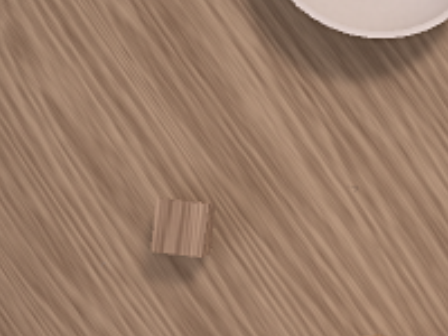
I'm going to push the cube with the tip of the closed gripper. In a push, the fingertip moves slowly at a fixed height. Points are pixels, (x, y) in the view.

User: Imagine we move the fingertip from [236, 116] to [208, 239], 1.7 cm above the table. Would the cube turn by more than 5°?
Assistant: Yes
